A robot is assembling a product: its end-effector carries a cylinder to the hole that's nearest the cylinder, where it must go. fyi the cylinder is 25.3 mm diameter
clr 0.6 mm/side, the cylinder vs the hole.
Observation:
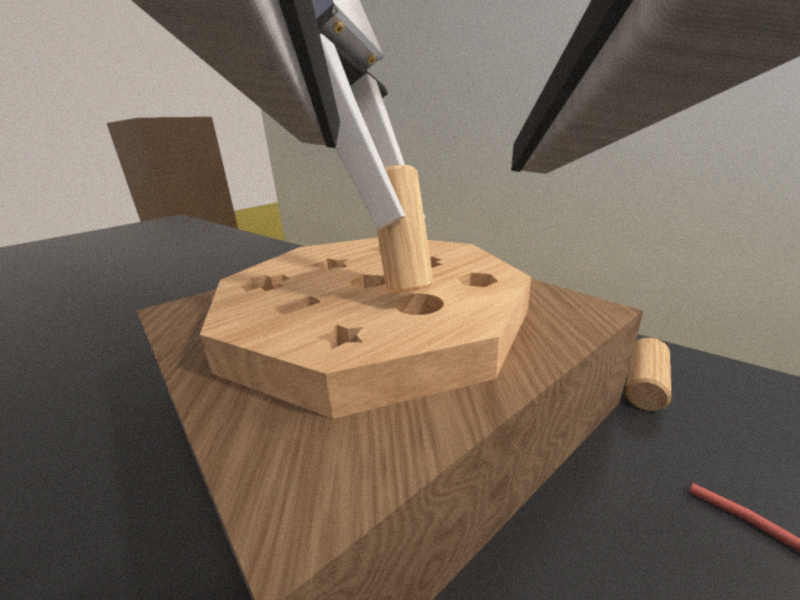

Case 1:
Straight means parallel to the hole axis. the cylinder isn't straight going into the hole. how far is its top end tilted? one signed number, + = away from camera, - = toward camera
+18°
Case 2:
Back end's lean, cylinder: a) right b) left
b
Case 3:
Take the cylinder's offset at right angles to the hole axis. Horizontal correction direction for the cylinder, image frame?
right
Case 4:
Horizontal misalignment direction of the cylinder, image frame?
left
